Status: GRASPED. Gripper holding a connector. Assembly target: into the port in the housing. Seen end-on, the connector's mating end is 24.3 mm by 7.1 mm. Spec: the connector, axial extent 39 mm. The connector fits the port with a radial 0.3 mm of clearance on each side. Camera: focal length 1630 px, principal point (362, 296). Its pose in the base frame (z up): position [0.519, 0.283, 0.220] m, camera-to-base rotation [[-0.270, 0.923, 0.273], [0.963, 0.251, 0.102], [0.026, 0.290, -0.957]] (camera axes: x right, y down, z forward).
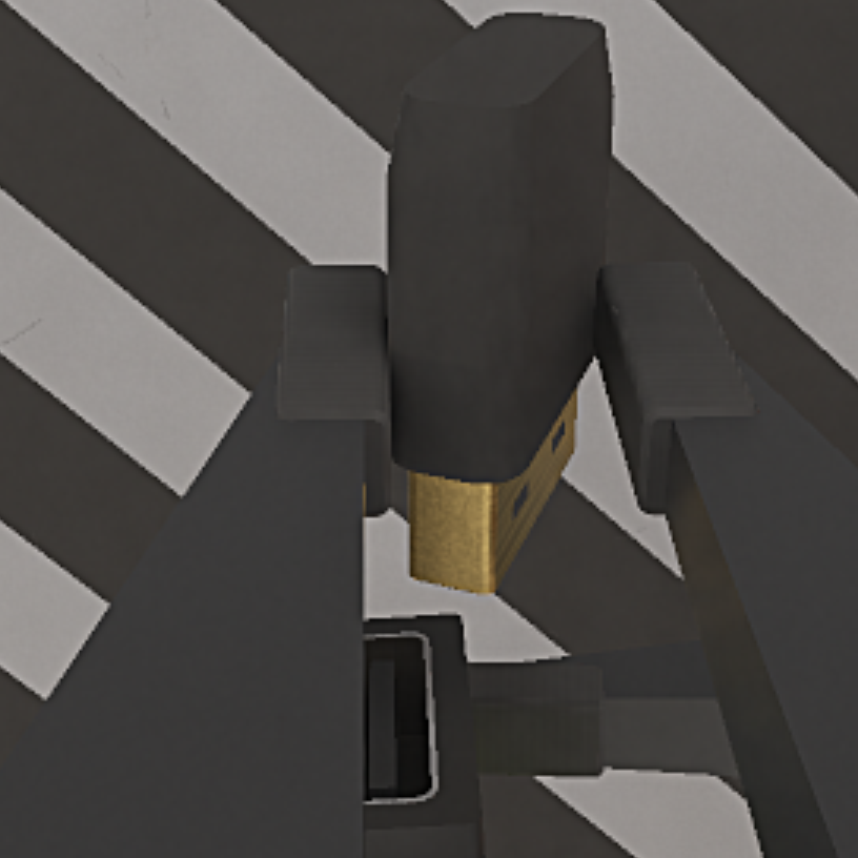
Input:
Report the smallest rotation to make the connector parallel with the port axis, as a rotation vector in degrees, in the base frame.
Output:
[3, -7, 4]
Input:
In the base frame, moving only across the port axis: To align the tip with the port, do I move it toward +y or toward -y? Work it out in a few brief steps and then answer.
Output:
Move to the right ≈ -10.8 mm, along [-0.34, 0.94, 0.04]
Move further from the camera ≈ -4.0 mm, along [-0.02, 0.03, -1.00]
y: -10.8 × 0.94 + -4.0 × 0.03 = -10.3 mm
Answer: -y
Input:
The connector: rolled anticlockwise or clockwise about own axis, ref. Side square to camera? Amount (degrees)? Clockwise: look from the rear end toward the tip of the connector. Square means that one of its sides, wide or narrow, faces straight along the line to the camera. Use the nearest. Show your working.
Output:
Across its tip, its midline runs from (456, 501) to (538, 518)
Square to the camera, that would run from (453, 508) to (539, 511)
So it's rolled about 17° clockwise
Answer: clockwise, 17 degrees
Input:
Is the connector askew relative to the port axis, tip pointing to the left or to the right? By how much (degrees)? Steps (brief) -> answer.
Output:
Tip at (496, 509)
30 mm back along its center line: (506, 170)
If it were straight, that would be at (475, 156)
The difference has a component of 27.2 px to the right
At about 13.12 px/mm, that's 27.2 / 13.12 = 2.1 mm
Its rear end leans asin(2.1 / 30) = 4° that way, so its tip points to the left
Answer: left, 4 degrees
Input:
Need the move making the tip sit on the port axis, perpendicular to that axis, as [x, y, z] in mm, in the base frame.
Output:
[3.8, -10.3, 3.6]
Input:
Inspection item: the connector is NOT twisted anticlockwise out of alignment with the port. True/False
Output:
True
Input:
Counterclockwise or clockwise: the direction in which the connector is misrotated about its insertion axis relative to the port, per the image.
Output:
clockwise
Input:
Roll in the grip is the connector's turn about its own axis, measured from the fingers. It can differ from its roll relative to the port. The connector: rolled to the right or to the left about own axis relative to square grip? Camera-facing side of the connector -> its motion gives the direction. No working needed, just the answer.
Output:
left
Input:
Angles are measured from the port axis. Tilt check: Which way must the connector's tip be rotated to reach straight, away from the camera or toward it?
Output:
The tip must be rotated 8° toward the camera.
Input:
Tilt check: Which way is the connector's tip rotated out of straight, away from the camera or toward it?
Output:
The tip is rotated 8° away from the camera.
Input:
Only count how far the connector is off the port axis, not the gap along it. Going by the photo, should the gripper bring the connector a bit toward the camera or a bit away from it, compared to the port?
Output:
A bit toward the camera, 4.0 mm.
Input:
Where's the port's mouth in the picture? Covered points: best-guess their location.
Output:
(381, 711)
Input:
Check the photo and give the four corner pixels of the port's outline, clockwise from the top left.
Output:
(338, 640), (423, 634), (432, 797), (330, 803)
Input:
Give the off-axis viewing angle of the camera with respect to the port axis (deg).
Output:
58 degrees
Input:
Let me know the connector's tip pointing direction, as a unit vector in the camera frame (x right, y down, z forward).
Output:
[0.01, 0.91, 0.42]
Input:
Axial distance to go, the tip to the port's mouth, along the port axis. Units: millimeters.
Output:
15.9 mm
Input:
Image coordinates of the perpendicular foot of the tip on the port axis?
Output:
(366, 539)
